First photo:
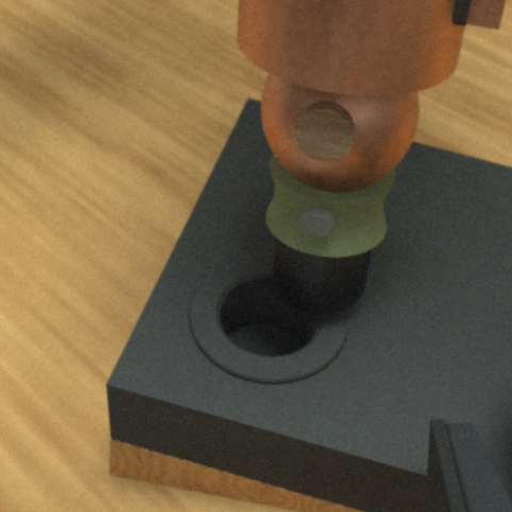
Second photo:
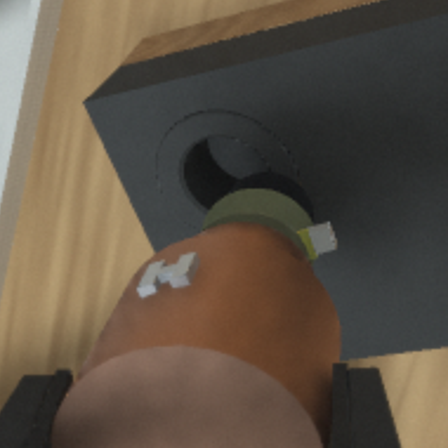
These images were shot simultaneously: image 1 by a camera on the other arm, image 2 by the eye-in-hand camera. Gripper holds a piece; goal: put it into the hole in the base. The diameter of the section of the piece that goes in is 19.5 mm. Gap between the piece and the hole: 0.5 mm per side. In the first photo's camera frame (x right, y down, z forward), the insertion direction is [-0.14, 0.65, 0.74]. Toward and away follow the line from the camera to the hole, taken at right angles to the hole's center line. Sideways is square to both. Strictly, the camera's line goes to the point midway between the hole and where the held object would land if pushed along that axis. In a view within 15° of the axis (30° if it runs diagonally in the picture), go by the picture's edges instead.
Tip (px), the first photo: x=318, y=288
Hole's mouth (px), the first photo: x=269, y=313
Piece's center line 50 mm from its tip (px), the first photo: x=345, y=67
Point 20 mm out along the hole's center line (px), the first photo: x=279, y=248
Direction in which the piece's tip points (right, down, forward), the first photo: [-0.10, 0.79, 0.60]
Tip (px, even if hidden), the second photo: x=270, y=208
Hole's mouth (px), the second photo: x=226, y=180
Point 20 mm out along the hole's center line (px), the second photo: x=195, y=227
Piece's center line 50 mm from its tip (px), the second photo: x=233, y=323
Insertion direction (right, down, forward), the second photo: [0.20, -0.49, 0.85]
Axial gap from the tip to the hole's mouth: 1.8 mm
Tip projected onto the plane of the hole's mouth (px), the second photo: x=272, y=204
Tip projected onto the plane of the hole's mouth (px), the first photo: x=317, y=294

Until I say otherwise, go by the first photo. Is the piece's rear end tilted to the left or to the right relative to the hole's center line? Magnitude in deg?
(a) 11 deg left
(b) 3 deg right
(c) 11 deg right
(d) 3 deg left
d

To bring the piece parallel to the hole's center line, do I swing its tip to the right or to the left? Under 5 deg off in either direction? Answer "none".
none

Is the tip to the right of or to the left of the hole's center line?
Right

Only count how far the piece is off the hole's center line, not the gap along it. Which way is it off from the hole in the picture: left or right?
Right

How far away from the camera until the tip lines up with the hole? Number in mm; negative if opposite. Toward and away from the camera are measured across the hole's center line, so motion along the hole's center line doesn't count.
-7.2

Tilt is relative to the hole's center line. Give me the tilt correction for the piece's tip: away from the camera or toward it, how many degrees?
Away from the camera, 11°

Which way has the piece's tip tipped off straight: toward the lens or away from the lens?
Toward the lens, by 11°.

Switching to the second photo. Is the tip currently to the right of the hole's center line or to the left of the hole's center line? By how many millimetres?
Right, 11.5 mm
